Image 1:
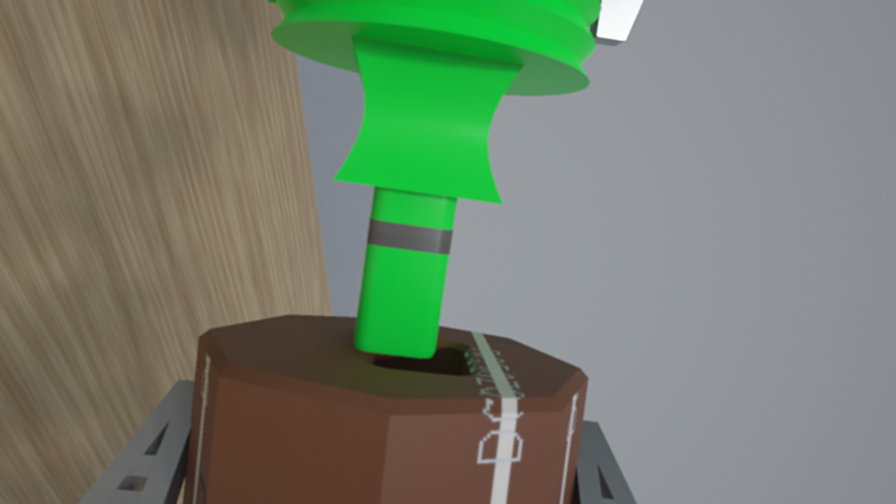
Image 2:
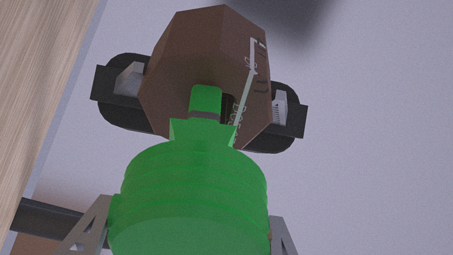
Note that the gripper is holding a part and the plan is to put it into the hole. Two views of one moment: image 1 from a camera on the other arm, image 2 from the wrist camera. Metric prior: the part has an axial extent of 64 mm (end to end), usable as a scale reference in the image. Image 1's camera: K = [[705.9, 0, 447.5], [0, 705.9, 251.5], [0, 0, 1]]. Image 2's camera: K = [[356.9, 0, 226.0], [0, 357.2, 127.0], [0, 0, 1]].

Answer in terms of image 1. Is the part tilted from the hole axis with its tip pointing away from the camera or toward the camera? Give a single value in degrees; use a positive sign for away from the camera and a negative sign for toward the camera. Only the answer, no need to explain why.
2
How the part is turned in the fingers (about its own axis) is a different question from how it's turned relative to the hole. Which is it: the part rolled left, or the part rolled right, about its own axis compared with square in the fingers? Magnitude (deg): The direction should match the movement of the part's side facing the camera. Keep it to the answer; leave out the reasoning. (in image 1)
0°
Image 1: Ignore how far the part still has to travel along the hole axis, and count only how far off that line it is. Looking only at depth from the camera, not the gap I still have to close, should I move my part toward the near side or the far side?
Toward the near side.
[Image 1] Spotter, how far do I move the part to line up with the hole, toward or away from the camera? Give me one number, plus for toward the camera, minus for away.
+5.1 mm
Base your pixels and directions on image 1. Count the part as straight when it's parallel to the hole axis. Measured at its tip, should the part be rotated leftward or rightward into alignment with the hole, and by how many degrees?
Rightward, 2°
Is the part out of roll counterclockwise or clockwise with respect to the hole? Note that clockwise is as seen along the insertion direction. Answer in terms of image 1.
counterclockwise
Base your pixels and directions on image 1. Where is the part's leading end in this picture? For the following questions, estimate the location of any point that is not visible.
(392, 338)
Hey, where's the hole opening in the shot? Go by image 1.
(422, 352)
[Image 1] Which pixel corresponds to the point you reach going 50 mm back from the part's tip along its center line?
(439, 7)
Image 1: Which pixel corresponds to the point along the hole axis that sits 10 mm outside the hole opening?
(429, 285)
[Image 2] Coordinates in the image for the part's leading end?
(205, 103)
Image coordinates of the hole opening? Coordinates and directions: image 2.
(214, 113)
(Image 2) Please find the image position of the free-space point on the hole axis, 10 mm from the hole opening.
(212, 130)
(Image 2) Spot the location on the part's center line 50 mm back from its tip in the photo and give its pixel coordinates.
(193, 213)
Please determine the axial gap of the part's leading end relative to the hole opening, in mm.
0.7 mm
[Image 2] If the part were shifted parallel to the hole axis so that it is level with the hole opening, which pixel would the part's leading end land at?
(205, 102)
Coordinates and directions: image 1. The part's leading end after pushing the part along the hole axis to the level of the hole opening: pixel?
(392, 342)
